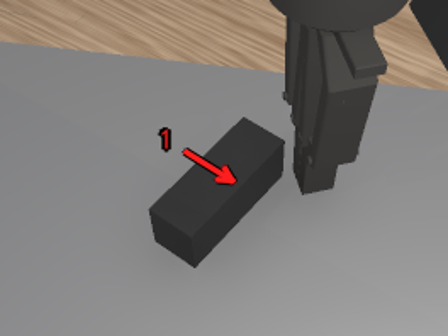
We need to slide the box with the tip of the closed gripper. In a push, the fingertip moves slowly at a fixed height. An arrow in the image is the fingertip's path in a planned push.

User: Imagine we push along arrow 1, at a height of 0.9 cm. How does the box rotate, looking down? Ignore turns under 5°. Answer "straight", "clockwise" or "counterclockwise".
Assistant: clockwise
